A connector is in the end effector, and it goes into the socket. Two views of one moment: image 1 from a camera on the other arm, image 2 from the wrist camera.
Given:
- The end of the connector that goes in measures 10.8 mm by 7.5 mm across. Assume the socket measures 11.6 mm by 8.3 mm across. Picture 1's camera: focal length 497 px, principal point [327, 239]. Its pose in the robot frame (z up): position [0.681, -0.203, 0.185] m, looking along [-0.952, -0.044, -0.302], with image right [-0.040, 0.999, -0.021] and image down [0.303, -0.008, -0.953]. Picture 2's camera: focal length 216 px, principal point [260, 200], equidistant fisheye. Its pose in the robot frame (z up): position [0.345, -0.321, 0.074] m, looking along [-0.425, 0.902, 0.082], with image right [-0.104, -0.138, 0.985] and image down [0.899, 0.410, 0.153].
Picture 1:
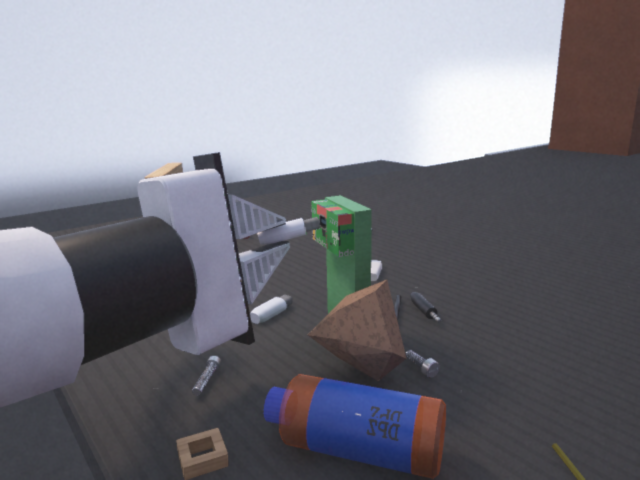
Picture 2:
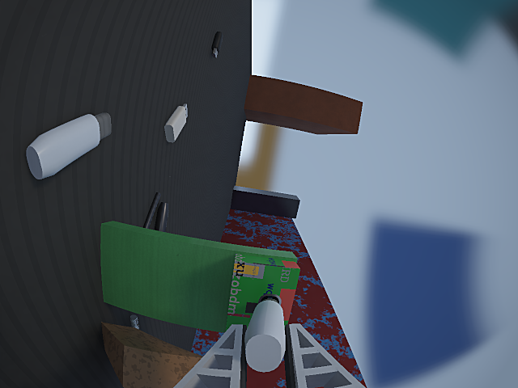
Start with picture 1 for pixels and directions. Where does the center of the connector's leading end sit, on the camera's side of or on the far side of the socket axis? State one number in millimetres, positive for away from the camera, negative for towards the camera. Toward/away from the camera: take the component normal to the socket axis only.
0.0

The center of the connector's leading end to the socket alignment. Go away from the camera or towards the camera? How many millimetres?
0.0 mm

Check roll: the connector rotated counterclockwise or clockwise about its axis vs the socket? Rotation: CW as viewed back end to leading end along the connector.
counterclockwise

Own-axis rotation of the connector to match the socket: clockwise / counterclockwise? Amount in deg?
clockwise, 9°

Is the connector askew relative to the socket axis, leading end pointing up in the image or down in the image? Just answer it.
up

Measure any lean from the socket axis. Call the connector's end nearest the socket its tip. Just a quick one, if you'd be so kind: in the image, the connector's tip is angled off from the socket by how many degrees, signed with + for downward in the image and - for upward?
-6°

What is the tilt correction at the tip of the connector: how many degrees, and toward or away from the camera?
16° away from the camera
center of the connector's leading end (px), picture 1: [318, 222]
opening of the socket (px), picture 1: [322, 221]
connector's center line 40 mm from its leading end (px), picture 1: [262, 237]
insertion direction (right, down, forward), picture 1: [0.91, -0.14, 0.38]
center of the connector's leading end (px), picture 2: [269, 310]
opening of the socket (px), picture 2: [268, 306]
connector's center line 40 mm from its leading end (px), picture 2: [264, 349]
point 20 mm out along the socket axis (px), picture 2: [275, 332]
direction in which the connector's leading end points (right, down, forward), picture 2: [0.08, 0.23, 0.97]
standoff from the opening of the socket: 3.0 mm
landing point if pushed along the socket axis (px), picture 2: [268, 306]
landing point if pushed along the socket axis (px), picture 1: [322, 222]
